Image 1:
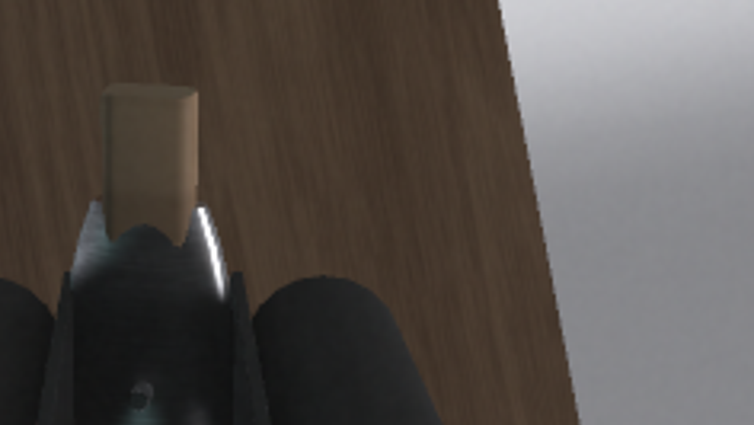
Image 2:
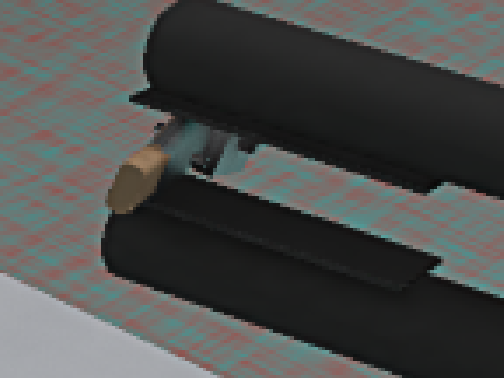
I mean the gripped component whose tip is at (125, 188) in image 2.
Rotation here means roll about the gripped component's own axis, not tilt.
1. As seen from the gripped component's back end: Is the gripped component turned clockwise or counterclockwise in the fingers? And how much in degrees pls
Counterclockwise, 11 deg
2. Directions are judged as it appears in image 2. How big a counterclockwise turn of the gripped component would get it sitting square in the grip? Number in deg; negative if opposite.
11
